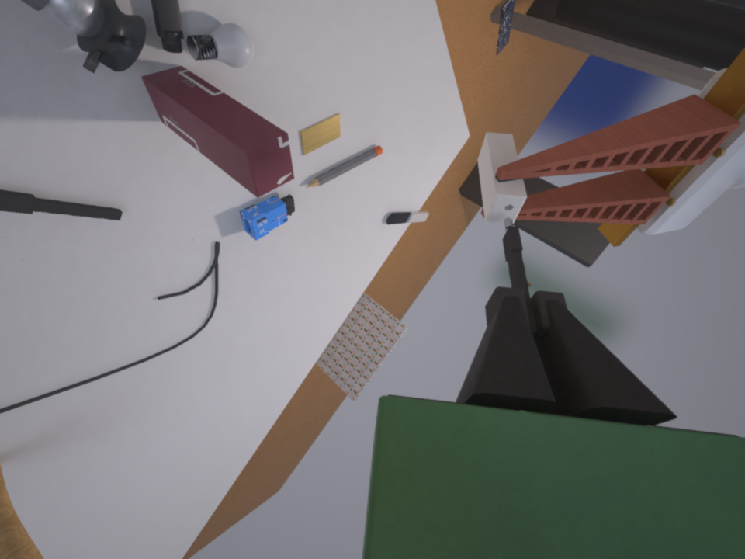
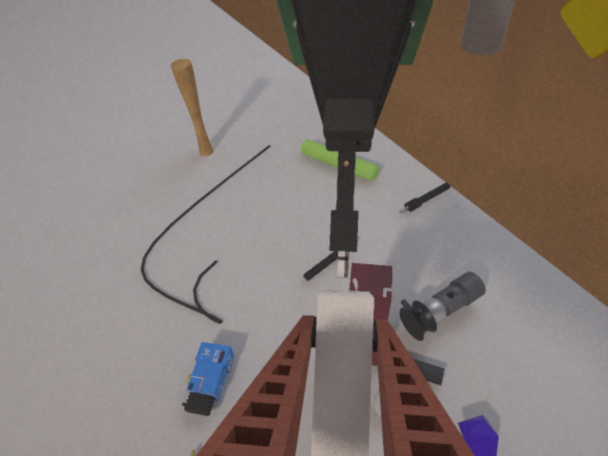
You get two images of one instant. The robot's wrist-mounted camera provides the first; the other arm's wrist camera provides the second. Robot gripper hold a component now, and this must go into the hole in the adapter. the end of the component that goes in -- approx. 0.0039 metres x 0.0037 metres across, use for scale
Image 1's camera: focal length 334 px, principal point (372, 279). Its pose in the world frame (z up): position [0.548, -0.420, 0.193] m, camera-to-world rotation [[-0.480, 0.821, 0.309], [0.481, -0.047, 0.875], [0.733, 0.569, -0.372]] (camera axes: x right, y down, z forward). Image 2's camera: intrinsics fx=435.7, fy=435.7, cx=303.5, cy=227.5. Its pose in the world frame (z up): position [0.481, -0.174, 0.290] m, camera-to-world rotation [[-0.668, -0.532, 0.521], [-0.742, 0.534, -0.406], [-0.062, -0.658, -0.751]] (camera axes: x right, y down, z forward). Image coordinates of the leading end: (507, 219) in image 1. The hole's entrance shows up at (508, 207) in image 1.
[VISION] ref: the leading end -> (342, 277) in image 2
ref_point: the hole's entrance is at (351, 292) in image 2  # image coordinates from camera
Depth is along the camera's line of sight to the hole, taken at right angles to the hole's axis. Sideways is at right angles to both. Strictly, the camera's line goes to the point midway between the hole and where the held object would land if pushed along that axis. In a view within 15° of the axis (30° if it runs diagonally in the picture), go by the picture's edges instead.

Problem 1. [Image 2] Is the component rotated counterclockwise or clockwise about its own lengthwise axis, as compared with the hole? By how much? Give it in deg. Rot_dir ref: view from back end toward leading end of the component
Unclear from this view: probably between 4° clockwise and 26° counterclockwise. A closer look or another angle would help.
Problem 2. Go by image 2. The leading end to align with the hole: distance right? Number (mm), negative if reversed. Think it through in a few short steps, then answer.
Leading end at (342, 277), hole at (351, 292)
Gap along the axis ≈ 4.9 mm
Pushed straight in, it lands at (341, 291)
Its miss has a component of 10.3 px left
Scale that way ≈ 2.88 px/mm
Offset = 10.3 / 2.88 = 3.6 mm
Answer: 3.6
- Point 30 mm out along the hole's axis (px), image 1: (517, 253)
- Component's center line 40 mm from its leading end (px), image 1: (519, 284)
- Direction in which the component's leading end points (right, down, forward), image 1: [0.11, -0.81, 0.58]
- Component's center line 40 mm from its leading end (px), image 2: (346, 165)
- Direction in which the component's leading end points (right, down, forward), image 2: [-0.05, 1.00, -0.08]
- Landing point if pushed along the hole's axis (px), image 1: (506, 213)
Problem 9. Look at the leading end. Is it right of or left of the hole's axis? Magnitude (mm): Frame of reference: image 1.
Left, 1.5 mm
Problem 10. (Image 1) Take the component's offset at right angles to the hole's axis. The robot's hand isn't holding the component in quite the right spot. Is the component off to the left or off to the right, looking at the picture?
It's off to the left.
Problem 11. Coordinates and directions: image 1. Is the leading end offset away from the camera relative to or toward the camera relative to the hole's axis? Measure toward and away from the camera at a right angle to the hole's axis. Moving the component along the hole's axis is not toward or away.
Away
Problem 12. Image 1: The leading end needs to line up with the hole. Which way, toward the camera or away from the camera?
Toward
